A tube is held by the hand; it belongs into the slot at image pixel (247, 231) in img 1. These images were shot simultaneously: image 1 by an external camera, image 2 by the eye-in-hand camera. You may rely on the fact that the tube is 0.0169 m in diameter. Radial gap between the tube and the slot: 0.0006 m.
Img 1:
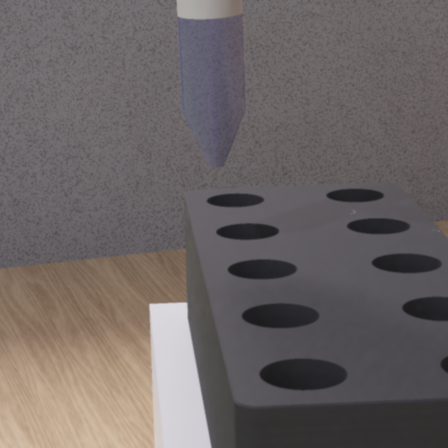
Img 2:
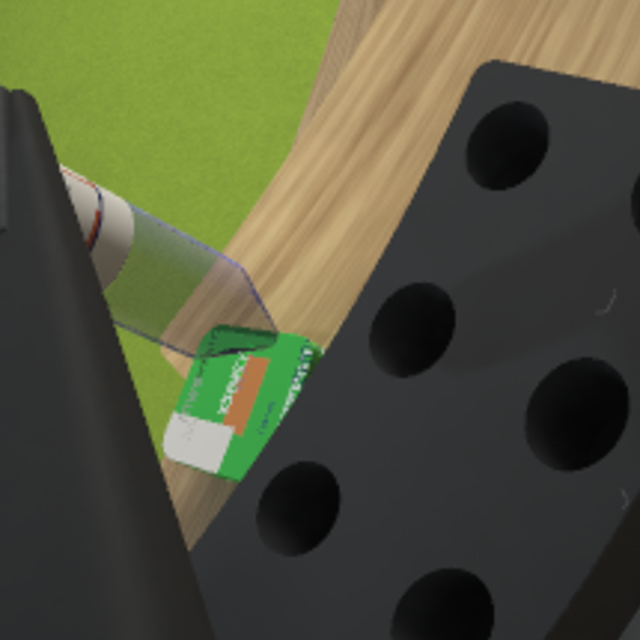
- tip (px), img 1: (216, 165)
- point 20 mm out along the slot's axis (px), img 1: (246, 163)
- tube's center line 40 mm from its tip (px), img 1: (210, 18)
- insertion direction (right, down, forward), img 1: [0.03, 0.96, 0.26]
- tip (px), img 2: (268, 336)
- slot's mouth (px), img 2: (411, 329)
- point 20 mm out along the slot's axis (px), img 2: (357, 291)
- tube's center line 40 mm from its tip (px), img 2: (98, 252)
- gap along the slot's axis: 22.8 mm
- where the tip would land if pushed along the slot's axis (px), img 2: (336, 375)
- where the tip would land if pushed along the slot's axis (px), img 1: (218, 245)
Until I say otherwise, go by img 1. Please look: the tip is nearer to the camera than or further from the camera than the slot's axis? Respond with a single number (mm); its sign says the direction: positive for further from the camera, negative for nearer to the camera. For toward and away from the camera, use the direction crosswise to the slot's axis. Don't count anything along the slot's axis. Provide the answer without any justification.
-14.6
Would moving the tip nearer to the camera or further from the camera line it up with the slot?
further
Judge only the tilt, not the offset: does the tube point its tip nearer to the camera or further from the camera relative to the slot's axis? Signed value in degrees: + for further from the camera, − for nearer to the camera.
3
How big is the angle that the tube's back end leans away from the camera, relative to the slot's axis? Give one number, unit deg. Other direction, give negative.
-3
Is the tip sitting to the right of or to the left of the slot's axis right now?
left
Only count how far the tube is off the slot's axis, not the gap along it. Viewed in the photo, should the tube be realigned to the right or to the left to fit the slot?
Right
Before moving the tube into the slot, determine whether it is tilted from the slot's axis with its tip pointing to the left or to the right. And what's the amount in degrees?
right, 1°
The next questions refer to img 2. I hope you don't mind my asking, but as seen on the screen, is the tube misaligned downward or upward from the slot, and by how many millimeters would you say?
Downward, 14.2 mm
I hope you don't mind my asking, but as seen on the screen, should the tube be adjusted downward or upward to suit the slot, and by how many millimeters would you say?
Upward, 14.2 mm
